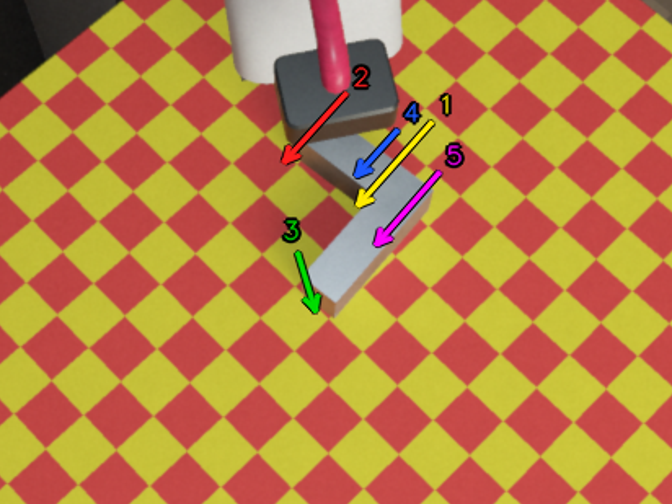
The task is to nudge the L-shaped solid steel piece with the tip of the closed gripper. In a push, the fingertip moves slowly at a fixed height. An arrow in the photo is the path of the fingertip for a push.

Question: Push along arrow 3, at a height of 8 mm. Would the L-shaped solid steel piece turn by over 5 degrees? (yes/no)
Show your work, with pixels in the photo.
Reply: The push goes from (297, 253) to (315, 310).
In the photo, it goes mostly down.
The center of mass is at (357, 207). Projected to the push's height, it's at (357, 212).
The push's line passes left of the center of mass.
Pushing down, left of the center of mass, turns it counterclockwise.
Answer: yes
